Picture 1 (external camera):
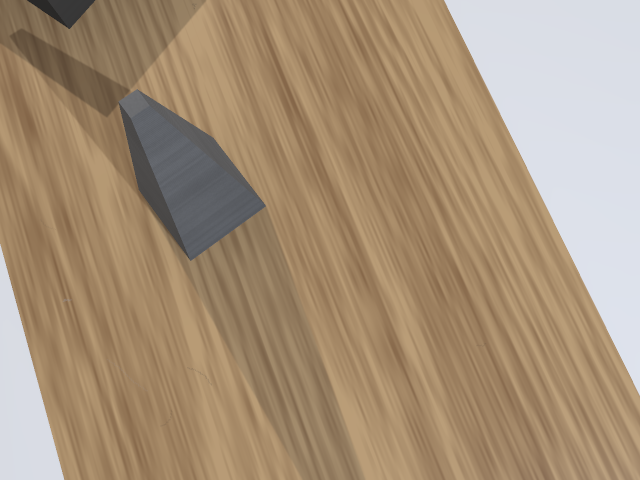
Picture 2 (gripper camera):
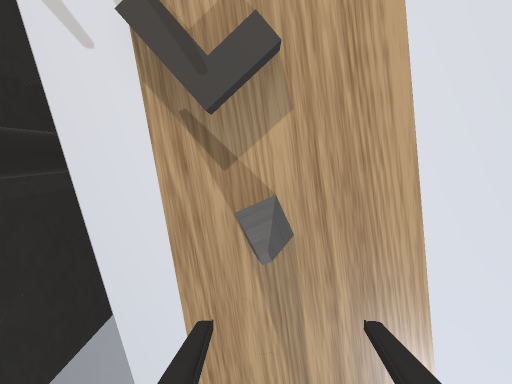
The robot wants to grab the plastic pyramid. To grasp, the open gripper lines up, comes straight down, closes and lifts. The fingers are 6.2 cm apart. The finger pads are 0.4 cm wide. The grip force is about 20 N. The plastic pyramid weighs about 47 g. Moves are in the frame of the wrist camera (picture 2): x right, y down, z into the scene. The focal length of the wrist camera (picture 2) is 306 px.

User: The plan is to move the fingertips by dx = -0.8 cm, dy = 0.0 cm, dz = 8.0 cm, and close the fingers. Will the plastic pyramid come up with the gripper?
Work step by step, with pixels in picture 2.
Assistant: Open fingertips: [218, 272] and [310, 272]
Their height above the table: 6.1 cm
Way in: clear.
Between the pads: nothing. They close 0.7 cm to the side of it.
Answer: No
